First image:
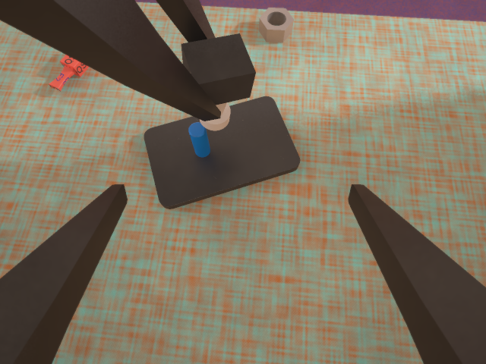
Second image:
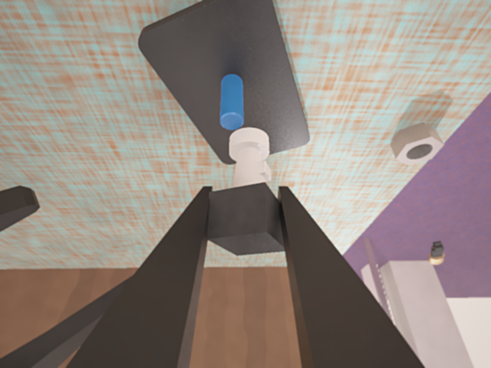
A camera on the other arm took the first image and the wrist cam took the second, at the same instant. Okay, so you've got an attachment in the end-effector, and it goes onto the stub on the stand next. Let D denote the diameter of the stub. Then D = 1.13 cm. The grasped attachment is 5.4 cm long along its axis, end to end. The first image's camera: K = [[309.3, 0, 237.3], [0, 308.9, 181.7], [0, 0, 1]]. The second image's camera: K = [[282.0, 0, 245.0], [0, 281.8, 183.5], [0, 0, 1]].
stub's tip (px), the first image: [197, 129]
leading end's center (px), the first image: [214, 117]
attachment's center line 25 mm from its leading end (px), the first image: [215, 94]
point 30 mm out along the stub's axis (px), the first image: [189, 100]
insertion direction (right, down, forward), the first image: [0.02, 0.37, 0.93]
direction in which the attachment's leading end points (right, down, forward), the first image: [-0.11, 0.33, 0.94]
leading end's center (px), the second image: [249, 139]
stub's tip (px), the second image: [231, 122]
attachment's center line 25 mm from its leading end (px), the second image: [249, 183]
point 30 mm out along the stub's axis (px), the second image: [231, 172]
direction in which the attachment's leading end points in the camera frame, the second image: [0.00, -0.89, 0.46]
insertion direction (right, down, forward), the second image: [-0.02, -0.82, 0.57]
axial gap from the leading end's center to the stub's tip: 1 mm
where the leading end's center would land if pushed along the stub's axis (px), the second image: [249, 137]
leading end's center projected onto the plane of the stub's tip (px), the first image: [214, 118]
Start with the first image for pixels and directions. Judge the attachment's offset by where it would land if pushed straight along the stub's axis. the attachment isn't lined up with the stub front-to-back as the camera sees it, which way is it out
back, away from the camera
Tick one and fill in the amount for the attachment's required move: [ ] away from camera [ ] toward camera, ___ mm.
Toward camera, 5 mm
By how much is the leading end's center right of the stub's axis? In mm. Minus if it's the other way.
12
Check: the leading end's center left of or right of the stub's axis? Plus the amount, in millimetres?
12 mm right
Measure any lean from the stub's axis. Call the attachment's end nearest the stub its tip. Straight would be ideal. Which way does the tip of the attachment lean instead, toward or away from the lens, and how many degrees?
Away from the lens, 3°
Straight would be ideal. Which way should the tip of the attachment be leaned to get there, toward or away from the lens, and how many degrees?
Toward the lens, 3°
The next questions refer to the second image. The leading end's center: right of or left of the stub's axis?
right
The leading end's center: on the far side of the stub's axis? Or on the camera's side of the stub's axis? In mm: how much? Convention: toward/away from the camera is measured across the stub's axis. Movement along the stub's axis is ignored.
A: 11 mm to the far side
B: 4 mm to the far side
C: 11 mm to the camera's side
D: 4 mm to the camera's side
A
